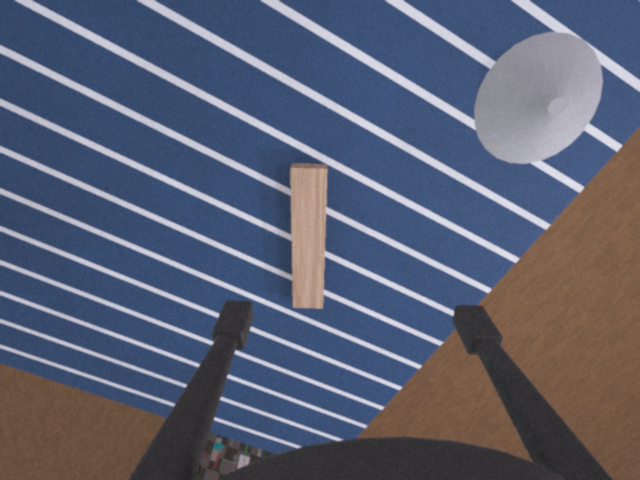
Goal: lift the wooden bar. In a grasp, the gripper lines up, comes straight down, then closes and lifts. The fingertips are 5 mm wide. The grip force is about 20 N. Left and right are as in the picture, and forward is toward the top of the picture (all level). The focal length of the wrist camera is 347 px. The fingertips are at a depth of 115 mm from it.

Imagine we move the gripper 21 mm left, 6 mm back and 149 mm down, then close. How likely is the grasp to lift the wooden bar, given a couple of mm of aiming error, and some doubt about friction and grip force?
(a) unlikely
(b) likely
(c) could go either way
a

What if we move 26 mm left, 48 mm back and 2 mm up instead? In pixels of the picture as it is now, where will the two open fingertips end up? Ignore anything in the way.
(197, 410) and (365, 414)

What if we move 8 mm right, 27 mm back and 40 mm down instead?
(291, 303) and (432, 305)

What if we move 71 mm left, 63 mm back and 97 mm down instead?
(182, 292) and (281, 294)
